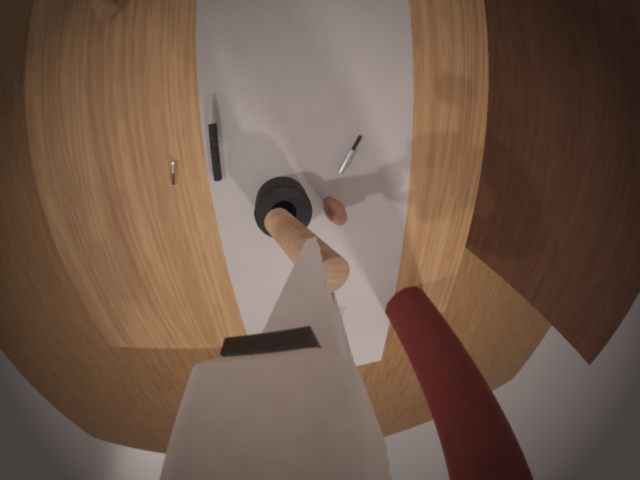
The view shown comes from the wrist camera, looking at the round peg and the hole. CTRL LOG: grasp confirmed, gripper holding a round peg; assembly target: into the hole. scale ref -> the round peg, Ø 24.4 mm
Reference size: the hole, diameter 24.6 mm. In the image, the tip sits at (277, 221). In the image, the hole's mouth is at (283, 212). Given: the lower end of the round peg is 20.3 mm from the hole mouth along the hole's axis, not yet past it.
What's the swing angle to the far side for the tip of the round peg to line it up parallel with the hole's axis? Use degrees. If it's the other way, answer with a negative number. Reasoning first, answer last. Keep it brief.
Tip at (277, 221)
50 mm back along its center line: (299, 243)
If it were straight, that would be at (280, 249)
The difference has a component of 1.0 px to the near side
At about 1.24 px/mm, that's 1.0 / 1.24 = 0.8 mm
Its rear end leans asin(0.8 / 50) = 1° that way, so its tip points to the far side
Answer: -1
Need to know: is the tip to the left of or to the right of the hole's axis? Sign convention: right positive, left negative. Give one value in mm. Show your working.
Tip at (277, 221), hole at (283, 212)
Gap along the axis ≈ 20.3 mm
Pushed straight in, it lands at (277, 213)
Its miss has a component of 6.8 px left
Scale that way ≈ 1.05 px/mm
Offset = 6.8 / 1.05 = 6.5 mm
Answer: -6.5
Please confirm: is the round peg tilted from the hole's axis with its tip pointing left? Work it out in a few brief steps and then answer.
Tip at (277, 221)
50 mm back along its center line: (299, 243)
If it were straight, that would be at (280, 249)
The difference has a component of 20.0 px right
At about 1.42 px/mm, that's 20.0 / 1.42 = 14.1 mm
Its rear end leans asin(14.1 / 50) = 16° that way, so its tip points left
Answer: Yes
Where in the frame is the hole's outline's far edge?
(285, 224)
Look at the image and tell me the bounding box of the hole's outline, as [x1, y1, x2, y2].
[270, 200, 296, 224]
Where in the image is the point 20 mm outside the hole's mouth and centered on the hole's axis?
(285, 220)
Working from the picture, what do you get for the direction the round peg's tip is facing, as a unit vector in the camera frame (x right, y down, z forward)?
[-0.45, -0.38, 0.80]
